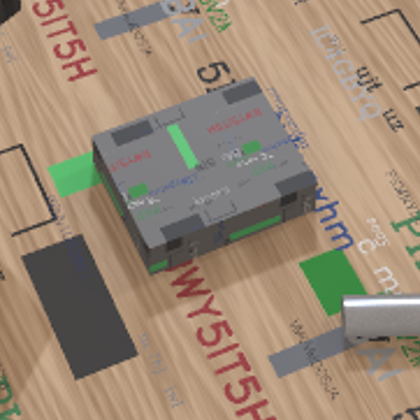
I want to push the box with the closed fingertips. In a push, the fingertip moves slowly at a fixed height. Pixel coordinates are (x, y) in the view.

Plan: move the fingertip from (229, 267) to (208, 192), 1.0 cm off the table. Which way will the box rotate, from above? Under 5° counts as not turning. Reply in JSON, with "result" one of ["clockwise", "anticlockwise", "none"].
{"result": "none"}
